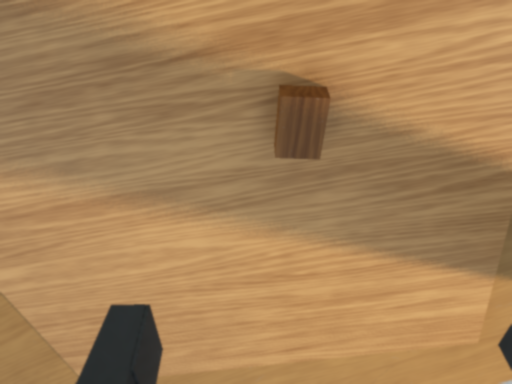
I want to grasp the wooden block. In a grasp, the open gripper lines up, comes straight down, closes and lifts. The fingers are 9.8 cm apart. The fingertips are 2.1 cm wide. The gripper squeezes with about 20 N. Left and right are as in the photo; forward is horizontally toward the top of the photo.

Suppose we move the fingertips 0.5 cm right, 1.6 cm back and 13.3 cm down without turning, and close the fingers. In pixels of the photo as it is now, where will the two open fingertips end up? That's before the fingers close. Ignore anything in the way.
(215, 134) and (389, 131)

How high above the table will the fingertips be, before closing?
0.6 cm

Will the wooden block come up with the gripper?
Yes

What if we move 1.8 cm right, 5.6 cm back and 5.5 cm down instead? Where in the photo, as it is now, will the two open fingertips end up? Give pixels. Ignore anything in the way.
(236, 293) and (445, 290)

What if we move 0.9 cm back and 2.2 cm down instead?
(173, 284) and (467, 280)

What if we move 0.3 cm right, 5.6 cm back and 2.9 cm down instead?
(196, 343) and (431, 340)
